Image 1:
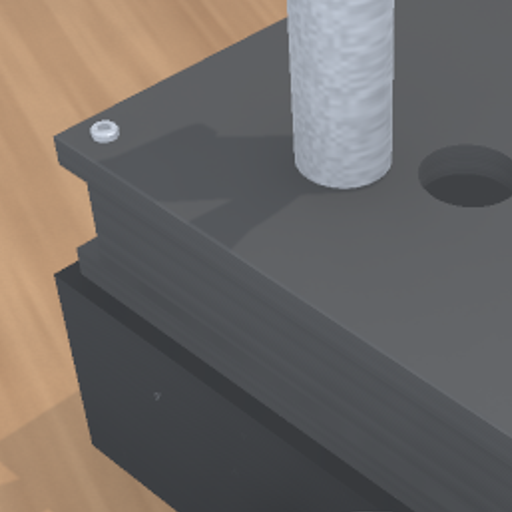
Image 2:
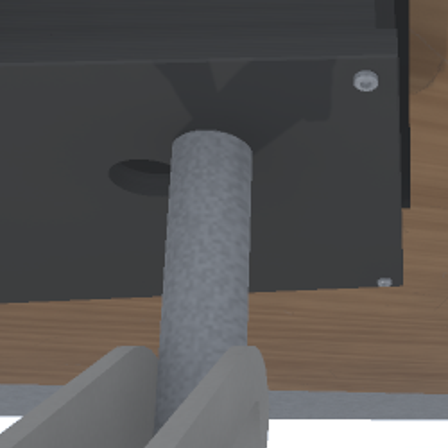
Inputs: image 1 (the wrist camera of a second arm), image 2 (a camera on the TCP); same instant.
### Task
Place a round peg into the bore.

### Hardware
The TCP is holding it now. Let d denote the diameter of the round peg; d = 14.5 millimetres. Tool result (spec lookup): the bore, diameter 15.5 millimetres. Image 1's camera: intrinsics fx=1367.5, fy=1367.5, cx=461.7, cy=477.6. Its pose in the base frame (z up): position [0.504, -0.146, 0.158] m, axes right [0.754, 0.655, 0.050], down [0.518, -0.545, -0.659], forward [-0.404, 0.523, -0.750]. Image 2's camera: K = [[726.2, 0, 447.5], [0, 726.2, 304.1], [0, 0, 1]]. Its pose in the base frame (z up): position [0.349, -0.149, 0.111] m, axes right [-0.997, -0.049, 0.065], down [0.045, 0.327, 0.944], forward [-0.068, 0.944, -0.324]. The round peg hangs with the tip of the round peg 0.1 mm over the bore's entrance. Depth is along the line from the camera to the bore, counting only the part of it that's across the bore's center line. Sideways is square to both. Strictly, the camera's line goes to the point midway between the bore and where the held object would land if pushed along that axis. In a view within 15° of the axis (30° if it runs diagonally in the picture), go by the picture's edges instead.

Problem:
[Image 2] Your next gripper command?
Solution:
Shift the round peg 11.3 mm left and 15.3 mm away from the camera. Then guide it straight in.
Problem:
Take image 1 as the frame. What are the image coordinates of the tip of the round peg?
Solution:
[343, 161]
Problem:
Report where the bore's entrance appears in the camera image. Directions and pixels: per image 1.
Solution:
[469, 175]
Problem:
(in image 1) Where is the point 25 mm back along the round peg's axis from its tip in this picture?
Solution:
[340, 8]
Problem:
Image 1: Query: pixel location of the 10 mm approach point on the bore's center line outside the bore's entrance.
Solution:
[473, 117]
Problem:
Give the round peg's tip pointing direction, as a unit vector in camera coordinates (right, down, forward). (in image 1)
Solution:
[-0.05, 0.66, 0.75]
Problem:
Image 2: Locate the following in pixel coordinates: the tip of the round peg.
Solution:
[212, 148]
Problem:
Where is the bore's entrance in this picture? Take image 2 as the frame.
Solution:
[149, 178]
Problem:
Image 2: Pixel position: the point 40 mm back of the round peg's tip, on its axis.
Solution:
[203, 350]
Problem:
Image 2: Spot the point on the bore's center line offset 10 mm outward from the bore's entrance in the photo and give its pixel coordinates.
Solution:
[146, 223]
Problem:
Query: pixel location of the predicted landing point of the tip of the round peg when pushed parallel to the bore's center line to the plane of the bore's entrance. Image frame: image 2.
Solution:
[212, 147]
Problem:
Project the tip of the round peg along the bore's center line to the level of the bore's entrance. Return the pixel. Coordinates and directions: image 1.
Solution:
[343, 162]
